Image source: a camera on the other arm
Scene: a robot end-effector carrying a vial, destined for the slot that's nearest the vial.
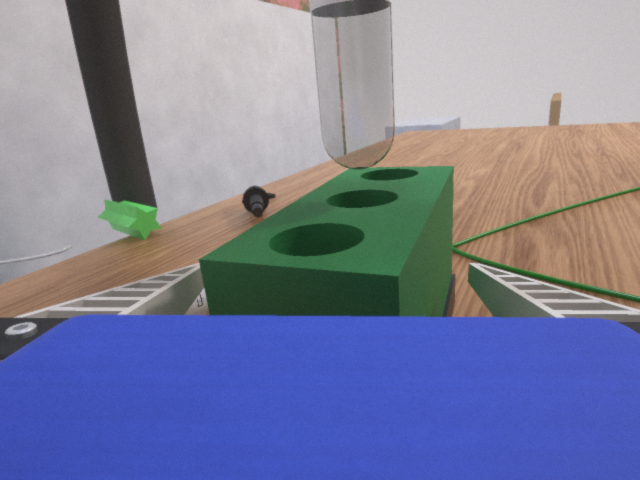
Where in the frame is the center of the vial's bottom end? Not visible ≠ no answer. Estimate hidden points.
(359, 168)

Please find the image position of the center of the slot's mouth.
(361, 198)

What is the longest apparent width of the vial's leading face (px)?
14 px

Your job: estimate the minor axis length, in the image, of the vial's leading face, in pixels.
3 px

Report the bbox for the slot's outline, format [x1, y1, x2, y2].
[326, 189, 398, 208]

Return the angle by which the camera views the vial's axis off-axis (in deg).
80.0°

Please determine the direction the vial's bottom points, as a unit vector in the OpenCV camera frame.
[0.09, 0.94, 0.33]

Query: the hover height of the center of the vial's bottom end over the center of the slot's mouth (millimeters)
11.6 mm

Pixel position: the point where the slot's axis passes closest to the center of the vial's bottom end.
(360, 168)

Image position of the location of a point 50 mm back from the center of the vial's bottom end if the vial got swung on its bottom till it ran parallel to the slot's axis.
(351, 20)

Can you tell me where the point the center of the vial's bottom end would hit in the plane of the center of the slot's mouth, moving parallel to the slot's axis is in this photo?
(361, 198)

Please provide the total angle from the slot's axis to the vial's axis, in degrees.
0.0°
